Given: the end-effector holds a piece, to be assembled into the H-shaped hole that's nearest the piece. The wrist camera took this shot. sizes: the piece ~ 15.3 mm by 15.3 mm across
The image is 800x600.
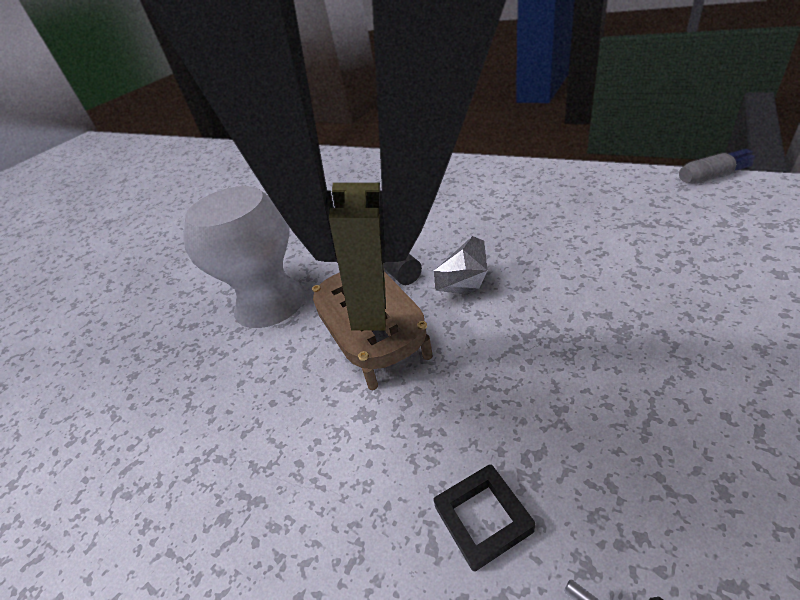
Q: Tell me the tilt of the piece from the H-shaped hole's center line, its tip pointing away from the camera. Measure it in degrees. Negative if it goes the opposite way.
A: 19
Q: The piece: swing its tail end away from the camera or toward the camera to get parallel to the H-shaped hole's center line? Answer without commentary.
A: Away
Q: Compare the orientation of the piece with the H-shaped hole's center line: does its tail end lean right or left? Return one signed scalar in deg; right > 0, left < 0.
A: 5
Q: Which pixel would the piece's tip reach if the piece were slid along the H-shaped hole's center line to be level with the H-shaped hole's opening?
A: (373, 331)
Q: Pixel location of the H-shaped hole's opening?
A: (378, 328)
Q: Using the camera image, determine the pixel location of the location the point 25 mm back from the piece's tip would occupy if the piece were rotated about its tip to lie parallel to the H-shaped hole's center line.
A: (356, 272)
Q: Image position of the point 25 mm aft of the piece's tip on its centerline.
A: (365, 285)
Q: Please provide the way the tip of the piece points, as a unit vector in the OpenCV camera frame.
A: [0.00, 0.52, 0.85]
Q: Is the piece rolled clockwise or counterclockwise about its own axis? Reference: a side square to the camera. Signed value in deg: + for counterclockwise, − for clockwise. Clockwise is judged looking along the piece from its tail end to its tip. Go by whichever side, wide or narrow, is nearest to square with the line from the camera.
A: -8
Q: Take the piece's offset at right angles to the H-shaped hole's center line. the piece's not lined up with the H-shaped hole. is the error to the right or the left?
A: to the left
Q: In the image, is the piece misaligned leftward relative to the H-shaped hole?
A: Yes
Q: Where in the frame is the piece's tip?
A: (368, 315)
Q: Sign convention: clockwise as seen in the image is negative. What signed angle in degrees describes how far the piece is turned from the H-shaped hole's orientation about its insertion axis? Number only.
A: -31
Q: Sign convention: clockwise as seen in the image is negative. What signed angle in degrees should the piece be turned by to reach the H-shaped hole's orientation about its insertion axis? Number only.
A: 31
